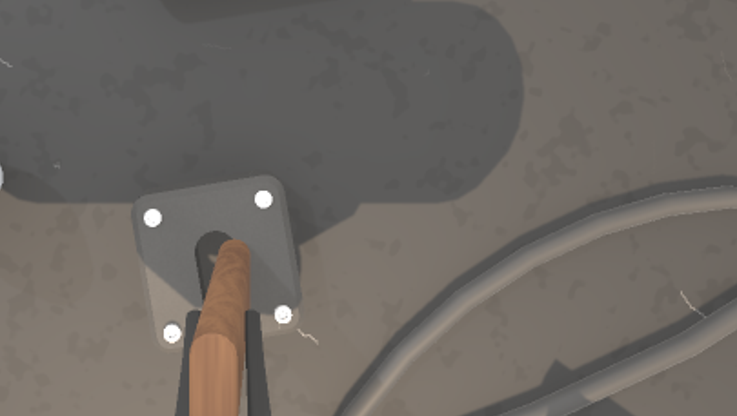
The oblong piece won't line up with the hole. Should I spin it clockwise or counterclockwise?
Spin it 10° counterclockwise.
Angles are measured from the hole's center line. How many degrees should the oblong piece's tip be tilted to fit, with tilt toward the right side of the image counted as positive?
-4°
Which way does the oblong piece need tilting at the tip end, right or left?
Left
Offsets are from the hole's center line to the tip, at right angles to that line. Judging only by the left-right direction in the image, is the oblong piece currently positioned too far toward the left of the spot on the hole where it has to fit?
No
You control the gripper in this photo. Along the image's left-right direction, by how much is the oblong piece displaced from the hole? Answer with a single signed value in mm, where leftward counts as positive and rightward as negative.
-3.6 mm
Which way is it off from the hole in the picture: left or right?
Right
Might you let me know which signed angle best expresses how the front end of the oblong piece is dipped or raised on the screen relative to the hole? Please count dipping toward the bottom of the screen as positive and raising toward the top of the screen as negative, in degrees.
-3°
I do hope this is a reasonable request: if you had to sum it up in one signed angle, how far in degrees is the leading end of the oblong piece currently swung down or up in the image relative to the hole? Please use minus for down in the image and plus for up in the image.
+3°
